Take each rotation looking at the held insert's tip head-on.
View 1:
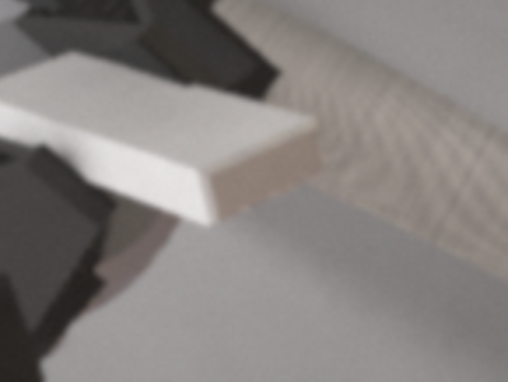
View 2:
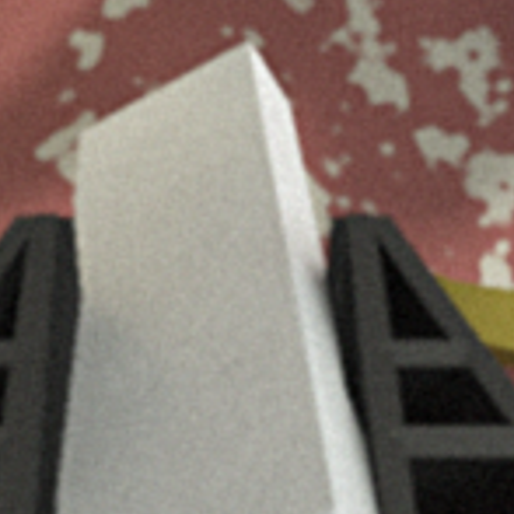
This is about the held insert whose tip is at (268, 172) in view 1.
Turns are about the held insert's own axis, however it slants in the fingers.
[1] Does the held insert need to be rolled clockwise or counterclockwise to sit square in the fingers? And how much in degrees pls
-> Counterclockwise, 29.9°
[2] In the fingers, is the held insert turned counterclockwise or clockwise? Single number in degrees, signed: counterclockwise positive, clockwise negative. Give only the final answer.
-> -29.9
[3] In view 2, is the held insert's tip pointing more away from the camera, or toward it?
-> Away
